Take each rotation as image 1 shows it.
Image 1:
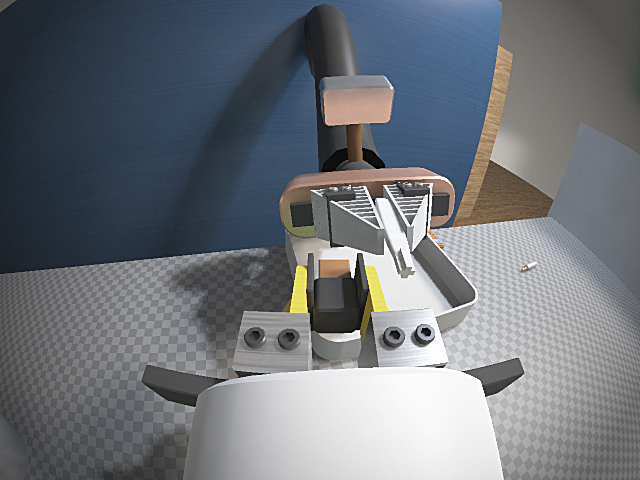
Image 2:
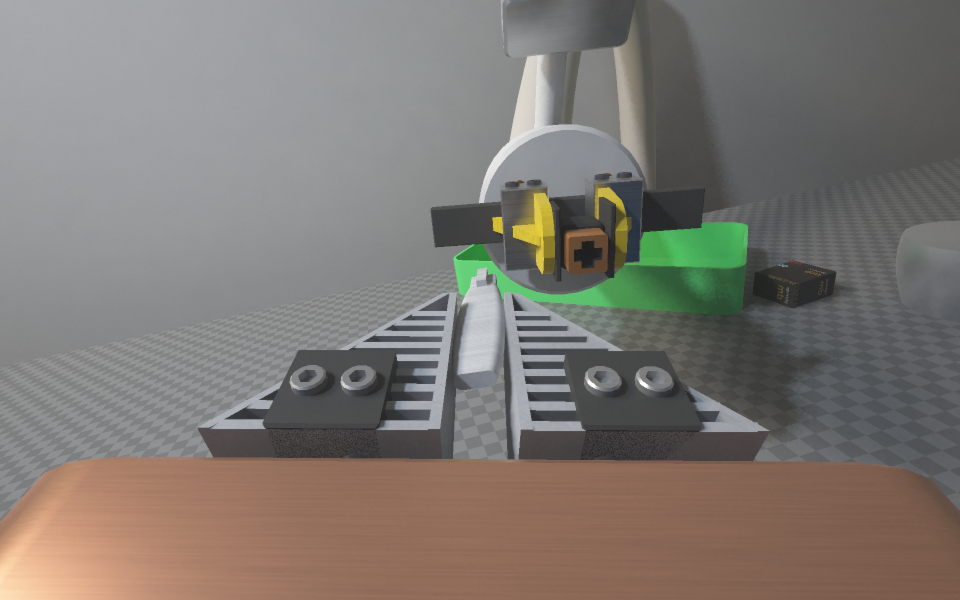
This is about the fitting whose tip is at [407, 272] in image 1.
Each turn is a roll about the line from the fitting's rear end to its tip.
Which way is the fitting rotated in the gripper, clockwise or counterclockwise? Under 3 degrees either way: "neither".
clockwise
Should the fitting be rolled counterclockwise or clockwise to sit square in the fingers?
counterclockwise
